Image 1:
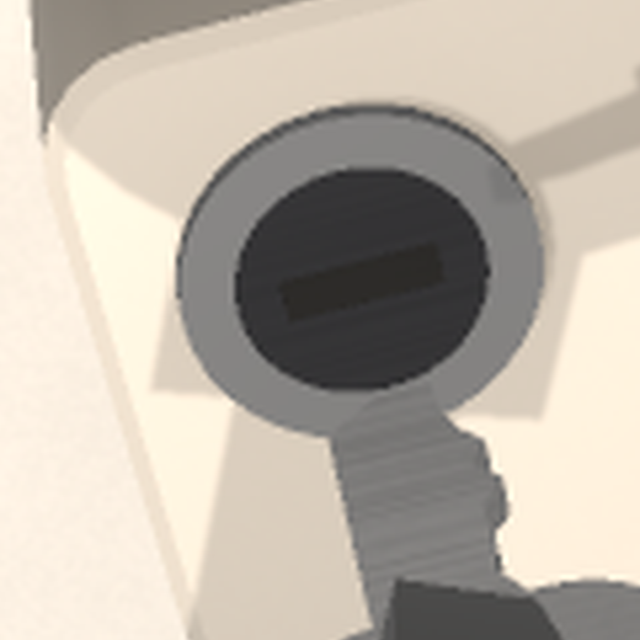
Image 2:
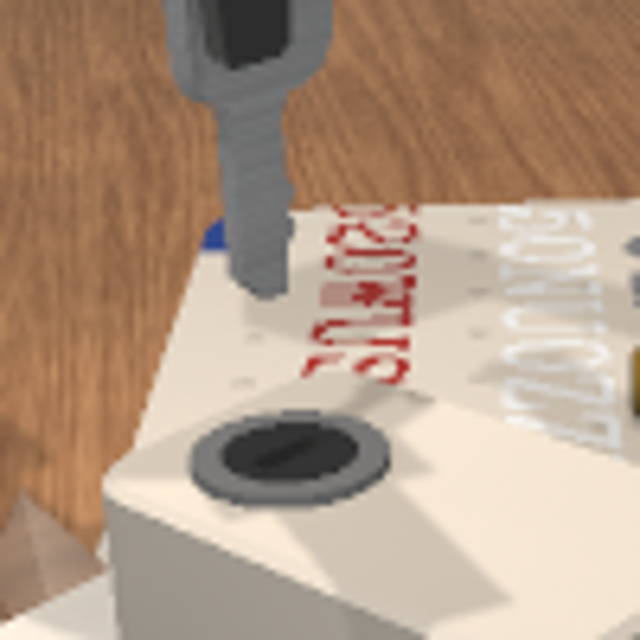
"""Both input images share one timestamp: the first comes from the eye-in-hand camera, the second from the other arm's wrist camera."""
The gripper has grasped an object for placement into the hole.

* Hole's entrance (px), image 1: [362, 281]
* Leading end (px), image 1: [407, 405]
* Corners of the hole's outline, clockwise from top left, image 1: [278, 282], [436, 240], [446, 281], [289, 322]
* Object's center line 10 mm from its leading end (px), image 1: [436, 507]
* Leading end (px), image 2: [269, 294]
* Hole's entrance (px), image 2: [289, 452]
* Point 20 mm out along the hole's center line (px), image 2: [278, 275]
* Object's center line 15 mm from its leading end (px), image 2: [260, 153]
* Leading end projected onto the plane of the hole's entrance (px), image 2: [279, 445]
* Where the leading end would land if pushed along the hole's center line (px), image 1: [363, 251]
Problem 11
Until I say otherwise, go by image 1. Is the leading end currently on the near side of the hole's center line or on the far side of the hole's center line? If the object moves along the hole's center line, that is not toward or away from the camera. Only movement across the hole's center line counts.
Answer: Near side
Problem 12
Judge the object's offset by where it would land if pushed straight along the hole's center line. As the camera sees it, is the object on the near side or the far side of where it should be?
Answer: the near side
